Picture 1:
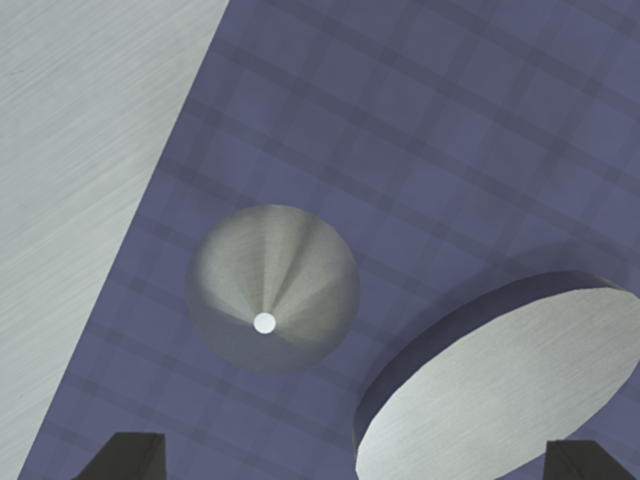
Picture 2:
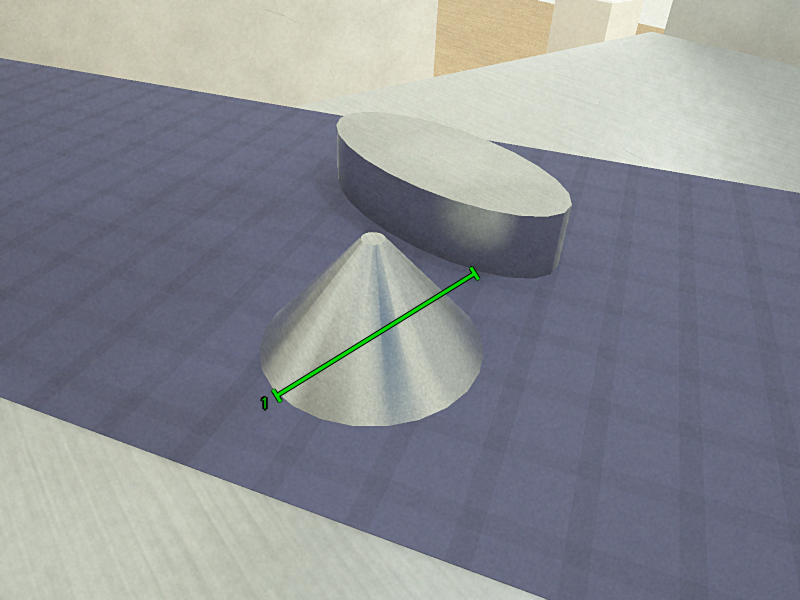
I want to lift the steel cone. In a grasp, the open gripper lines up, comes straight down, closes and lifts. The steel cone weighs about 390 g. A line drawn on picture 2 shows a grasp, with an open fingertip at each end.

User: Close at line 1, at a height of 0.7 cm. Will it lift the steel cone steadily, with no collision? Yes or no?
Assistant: No
